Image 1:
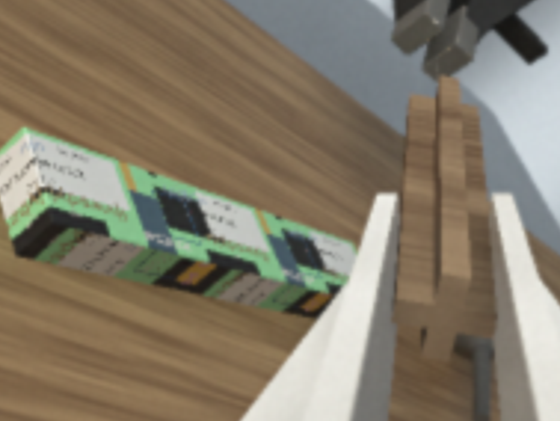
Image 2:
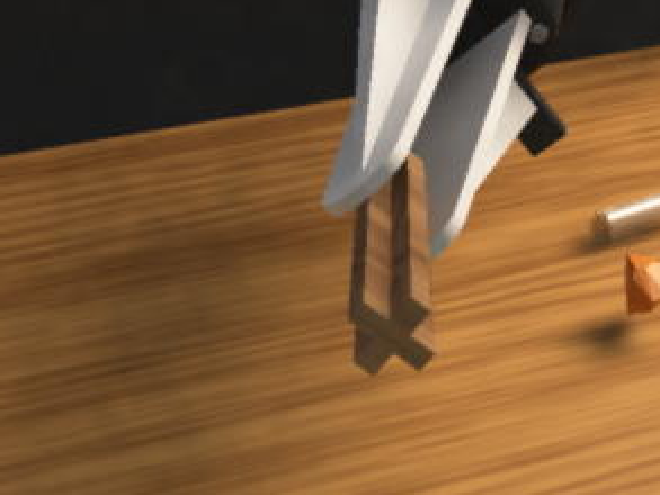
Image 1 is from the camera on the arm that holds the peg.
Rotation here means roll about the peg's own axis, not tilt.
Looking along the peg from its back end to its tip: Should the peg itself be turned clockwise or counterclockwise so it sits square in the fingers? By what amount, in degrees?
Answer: Counterclockwise, 12°
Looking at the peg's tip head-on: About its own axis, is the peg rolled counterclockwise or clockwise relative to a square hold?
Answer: Counterclockwise
